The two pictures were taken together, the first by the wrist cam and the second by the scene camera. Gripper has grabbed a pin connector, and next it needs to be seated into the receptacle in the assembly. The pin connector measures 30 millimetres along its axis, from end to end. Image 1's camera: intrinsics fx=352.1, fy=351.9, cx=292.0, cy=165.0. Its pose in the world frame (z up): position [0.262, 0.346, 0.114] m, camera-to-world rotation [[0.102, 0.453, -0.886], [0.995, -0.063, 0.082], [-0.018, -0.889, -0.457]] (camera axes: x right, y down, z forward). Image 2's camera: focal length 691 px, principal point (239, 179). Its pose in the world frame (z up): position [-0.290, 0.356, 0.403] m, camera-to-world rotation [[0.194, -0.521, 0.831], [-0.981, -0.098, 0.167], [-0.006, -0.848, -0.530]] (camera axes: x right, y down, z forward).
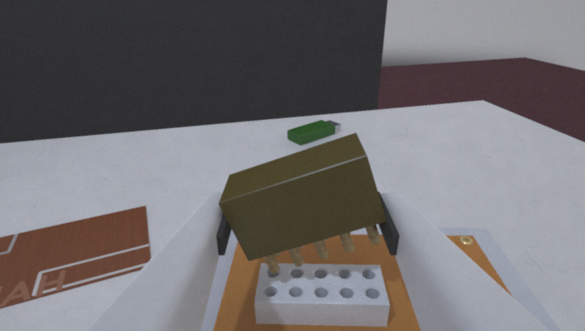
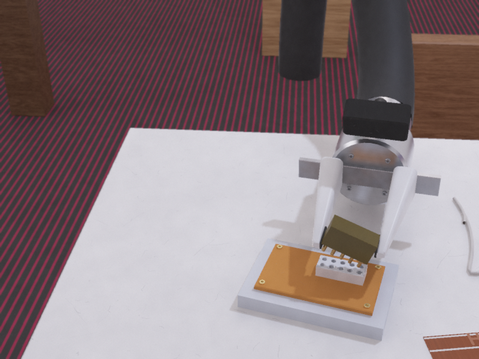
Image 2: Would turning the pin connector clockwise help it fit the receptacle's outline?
Yes.
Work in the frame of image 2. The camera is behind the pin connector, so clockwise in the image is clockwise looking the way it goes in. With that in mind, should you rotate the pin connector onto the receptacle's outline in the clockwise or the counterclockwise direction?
Rotate it in the clockwise direction.
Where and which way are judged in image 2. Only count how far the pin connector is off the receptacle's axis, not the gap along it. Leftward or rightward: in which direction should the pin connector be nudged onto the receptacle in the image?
Rightward
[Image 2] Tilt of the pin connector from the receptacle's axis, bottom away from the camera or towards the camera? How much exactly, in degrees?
5° away
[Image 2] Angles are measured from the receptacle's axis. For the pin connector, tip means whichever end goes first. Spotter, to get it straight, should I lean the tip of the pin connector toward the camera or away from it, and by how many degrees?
Toward the camera, 5°
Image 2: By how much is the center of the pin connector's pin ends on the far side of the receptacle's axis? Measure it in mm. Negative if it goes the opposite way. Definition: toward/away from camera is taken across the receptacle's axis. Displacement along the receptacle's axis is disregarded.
-2.0
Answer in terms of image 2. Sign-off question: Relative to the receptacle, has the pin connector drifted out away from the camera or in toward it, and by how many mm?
In toward the camera, 2.0 mm
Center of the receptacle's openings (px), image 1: (320, 281)
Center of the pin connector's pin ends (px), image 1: (323, 247)
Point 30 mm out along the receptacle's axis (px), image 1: (322, 204)
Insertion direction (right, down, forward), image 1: [0.02, 0.89, 0.46]
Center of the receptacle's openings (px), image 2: (341, 265)
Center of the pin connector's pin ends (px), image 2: (341, 255)
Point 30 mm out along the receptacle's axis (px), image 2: (344, 237)
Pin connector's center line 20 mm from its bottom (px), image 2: (350, 239)
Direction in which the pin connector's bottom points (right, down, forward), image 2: [-0.29, 0.73, 0.61]
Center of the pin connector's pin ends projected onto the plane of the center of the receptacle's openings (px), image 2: (340, 266)
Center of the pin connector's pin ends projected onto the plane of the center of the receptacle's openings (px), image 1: (322, 277)
